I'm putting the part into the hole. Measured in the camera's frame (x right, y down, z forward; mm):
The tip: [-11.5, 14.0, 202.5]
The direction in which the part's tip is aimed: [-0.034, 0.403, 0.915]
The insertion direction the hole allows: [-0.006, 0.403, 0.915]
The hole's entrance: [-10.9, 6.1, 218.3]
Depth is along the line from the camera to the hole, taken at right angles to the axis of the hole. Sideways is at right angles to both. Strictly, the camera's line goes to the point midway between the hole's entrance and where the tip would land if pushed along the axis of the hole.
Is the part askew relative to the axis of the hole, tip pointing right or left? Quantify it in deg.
2° left
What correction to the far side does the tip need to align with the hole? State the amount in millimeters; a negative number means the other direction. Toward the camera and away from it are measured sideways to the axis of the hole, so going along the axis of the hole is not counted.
13
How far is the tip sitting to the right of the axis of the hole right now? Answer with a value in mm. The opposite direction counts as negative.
-2
